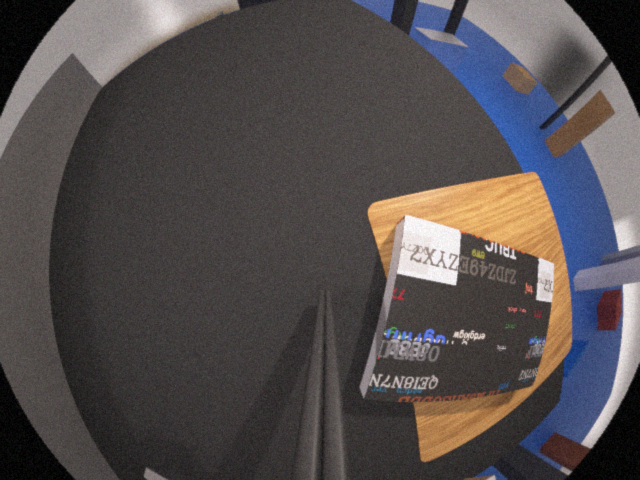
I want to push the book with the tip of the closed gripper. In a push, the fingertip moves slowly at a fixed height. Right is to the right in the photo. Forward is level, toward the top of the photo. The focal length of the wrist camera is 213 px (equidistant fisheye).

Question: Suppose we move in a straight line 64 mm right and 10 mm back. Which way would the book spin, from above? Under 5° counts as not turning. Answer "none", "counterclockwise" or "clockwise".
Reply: none

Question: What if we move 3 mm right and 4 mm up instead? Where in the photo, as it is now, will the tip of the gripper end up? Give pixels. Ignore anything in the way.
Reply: (329, 295)
